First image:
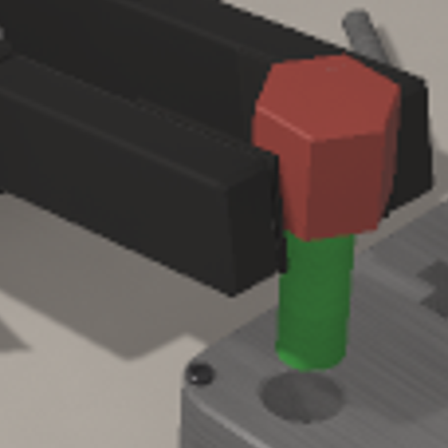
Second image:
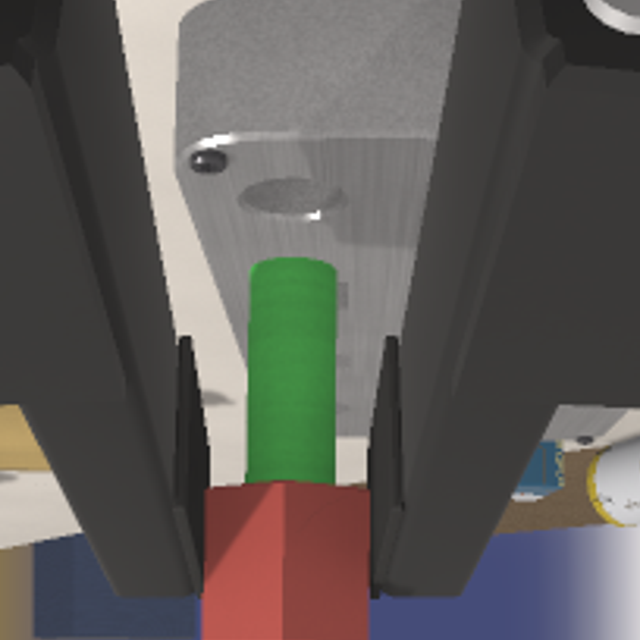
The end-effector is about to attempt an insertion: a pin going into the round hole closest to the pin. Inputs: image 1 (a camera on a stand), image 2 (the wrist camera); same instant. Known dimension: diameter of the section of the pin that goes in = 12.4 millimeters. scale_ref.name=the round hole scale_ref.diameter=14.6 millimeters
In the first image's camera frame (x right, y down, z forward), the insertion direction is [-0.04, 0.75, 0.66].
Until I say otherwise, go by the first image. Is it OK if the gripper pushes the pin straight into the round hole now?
Yes. It's lined up and straight, so slide it straight in.
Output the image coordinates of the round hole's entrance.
(303, 393)
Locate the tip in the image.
(310, 348)
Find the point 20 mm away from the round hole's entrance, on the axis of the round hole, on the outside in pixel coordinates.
(310, 304)
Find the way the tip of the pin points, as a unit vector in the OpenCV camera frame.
[-0.03, 0.75, 0.66]
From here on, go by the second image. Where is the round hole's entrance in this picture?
(293, 200)
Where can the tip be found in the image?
(293, 271)
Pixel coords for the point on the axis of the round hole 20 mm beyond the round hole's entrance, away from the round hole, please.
(293, 329)
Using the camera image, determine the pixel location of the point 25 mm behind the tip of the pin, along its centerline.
(290, 440)
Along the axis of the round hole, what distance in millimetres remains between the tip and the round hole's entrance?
11 mm
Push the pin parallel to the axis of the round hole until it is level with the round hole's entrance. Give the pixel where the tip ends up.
(293, 203)
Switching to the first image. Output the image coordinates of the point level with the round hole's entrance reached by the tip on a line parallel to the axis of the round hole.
(306, 396)
